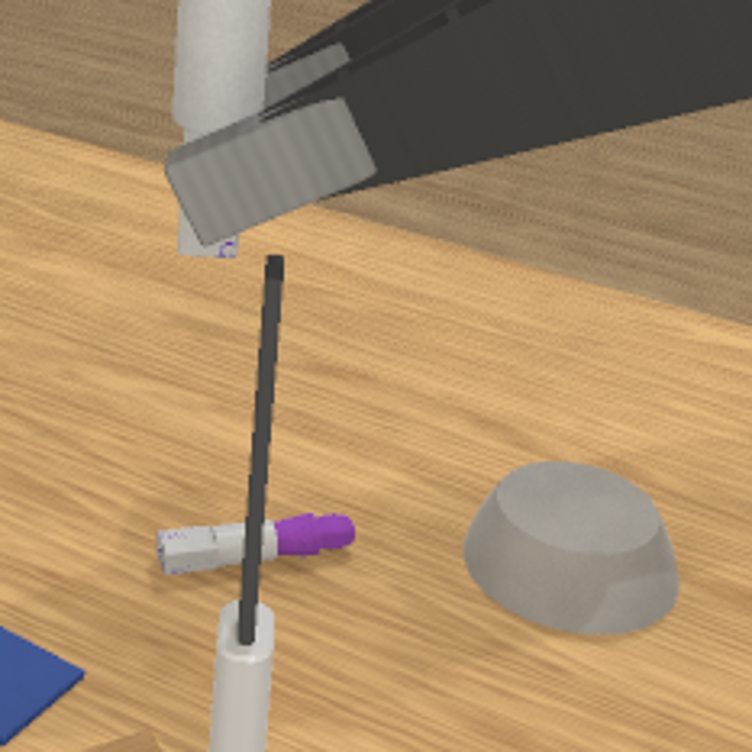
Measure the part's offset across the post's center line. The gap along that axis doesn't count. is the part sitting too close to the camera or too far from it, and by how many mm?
too far from the camera, 6 mm
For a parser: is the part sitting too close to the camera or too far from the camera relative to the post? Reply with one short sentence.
It is too far from the camera.
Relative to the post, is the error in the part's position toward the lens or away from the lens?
Away from the lens
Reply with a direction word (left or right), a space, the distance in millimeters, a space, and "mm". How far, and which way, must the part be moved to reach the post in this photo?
right 9 mm
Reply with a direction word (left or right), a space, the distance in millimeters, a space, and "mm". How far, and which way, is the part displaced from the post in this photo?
left 9 mm
